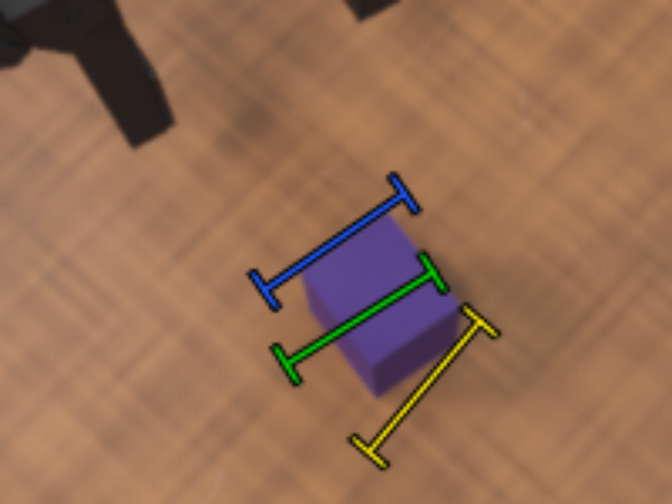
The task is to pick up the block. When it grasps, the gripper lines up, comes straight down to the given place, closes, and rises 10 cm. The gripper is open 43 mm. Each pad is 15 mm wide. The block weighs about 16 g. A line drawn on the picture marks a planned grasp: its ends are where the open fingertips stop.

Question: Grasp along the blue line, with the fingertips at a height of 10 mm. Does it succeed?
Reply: No
